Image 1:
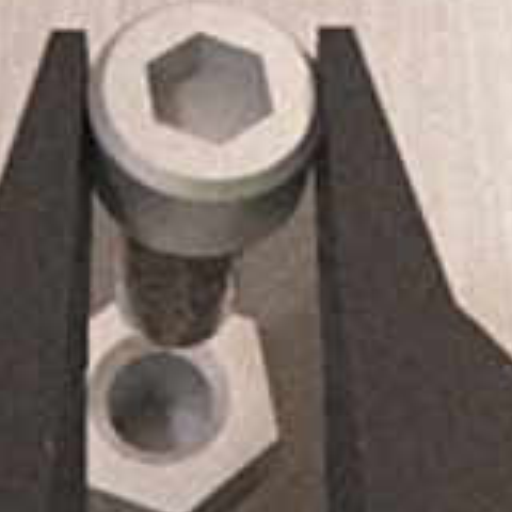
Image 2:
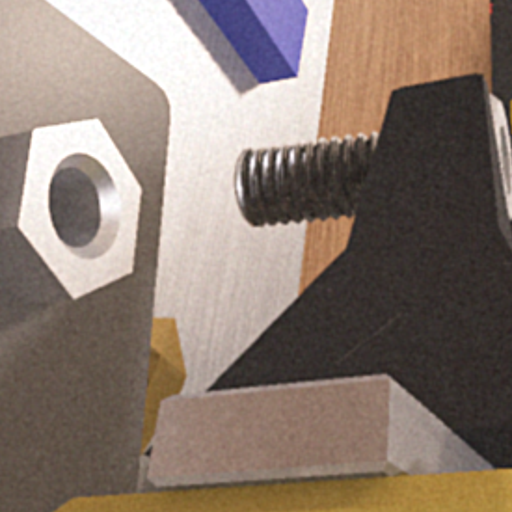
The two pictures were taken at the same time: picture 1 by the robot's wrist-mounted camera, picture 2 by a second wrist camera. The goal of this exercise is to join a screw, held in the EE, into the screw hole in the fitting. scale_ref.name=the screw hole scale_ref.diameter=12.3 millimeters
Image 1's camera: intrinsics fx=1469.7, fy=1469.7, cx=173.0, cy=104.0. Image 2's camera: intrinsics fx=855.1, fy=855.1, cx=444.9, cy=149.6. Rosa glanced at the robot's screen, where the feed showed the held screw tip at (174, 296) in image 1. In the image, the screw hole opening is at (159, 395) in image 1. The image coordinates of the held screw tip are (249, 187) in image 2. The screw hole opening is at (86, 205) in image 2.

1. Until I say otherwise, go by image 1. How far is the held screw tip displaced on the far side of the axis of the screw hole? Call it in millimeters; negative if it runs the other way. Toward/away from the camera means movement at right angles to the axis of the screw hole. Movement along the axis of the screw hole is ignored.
0

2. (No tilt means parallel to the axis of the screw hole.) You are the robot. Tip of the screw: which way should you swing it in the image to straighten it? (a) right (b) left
a

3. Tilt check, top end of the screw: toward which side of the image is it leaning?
Right
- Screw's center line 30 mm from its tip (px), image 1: (200, 137)
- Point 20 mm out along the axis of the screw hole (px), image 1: (153, 321)
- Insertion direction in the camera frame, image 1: [0.02, 0.54, 0.84]
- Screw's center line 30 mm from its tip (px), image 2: (453, 165)
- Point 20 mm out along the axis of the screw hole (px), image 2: (204, 185)
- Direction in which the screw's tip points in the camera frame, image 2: [-0.98, 0.11, 0.17]
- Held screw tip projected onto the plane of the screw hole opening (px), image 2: (95, 212)
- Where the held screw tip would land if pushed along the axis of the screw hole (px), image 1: (179, 395)

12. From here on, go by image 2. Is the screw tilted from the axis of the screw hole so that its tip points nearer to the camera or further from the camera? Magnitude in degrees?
Nearer, 4°
